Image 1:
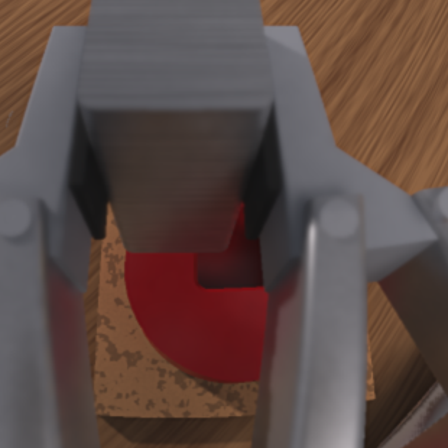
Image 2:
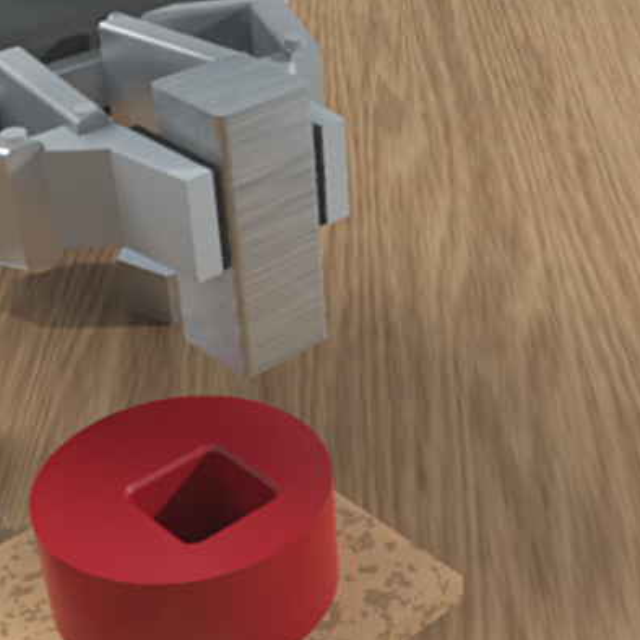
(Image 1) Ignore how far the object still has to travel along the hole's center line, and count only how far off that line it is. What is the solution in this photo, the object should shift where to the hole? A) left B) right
B
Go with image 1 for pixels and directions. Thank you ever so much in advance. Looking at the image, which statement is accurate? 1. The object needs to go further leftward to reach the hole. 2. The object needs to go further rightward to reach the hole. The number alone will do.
2
